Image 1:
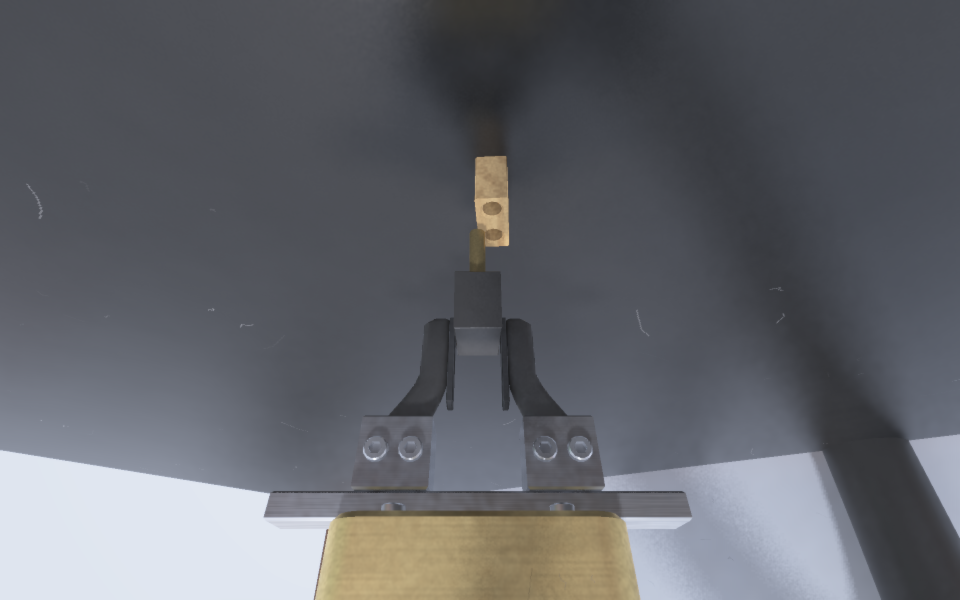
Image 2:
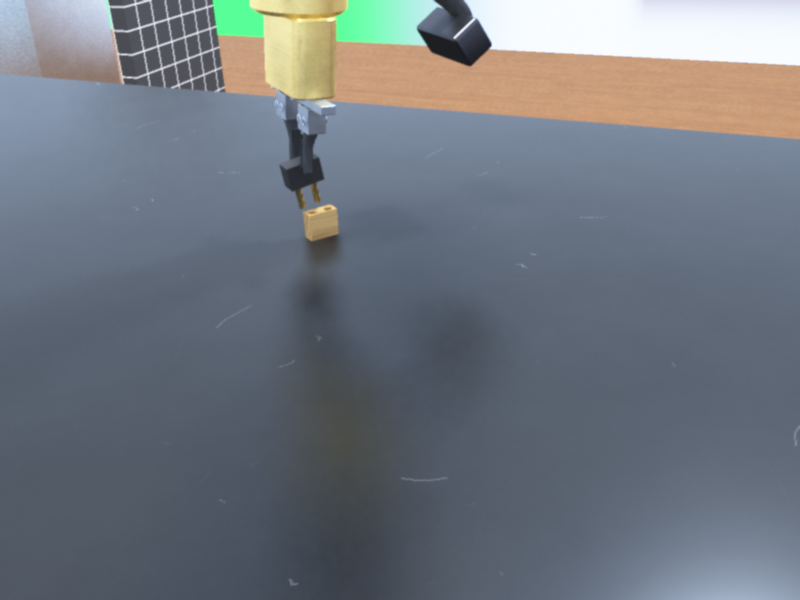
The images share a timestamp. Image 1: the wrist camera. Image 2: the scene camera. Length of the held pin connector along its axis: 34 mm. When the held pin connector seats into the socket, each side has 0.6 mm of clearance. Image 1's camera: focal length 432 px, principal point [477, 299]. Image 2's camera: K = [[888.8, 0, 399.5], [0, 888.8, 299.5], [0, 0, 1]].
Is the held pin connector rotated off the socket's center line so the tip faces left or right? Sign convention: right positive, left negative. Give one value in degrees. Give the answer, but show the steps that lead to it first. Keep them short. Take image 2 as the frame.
Tip at [310, 204]
30 mm back along its center line: [300, 165]
If it were straight, that would be at [306, 163]
The difference has a component of 6.1 px left
At about 1.46 px/mm, that's 6.1 / 1.46 = 4.2 mm
Its tail end leans asin(4.2 / 30) = 8° that way, so its tip points right
Answer: 8
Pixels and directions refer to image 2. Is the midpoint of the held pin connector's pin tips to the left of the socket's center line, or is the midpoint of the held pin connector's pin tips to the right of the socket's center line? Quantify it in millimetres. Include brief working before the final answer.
Tip at [310, 204], socket at [319, 210]
Gap along the axis ≈ 4.0 mm
Pushed straight in, it lands at [310, 209]
Its miss has a component of 8.9 px left
Scale that way ≈ 1.42 px/mm
Offset = 8.9 / 1.42 = 6.3 mm
Answer: 6.3 mm left
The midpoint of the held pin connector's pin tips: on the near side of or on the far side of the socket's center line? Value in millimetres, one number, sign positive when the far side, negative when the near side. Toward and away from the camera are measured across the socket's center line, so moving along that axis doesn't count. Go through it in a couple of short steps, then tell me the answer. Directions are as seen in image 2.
Image 2: tip at [310, 204], socket at [319, 210]
Image 1: tip at [477, 243], socket at [492, 223]
Let g be the gap along the axis, d the offset away from image 2's camera, and s the offset to the right in image 2
s ≈ -6.3 mm
In image 2 it looks 4.7 mm out along the axis: 0.93 g + 0.37 d = 4.7
In image 1 it looks -5.1 mm across the axis (right is positive): -0.92 d + 0.4 s = -5.1
Solving: g = 3.9 mm, d = 2.8 mm
Answer: 2.8
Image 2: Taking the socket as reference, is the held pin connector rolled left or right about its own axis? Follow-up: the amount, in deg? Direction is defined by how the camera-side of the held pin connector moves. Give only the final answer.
4 degrees left
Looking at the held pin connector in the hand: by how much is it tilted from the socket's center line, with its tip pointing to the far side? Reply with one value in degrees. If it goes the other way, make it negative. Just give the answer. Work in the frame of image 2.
4
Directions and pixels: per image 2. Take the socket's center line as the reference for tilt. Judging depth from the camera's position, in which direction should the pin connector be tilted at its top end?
Away from the camera's position
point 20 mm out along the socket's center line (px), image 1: [493, 273]
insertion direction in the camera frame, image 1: [0.01, -0.84, 0.55]
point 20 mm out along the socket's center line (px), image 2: [317, 183]
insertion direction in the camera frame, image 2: [0.04, 0.88, 0.47]
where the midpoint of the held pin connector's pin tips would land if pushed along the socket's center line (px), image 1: [477, 233]
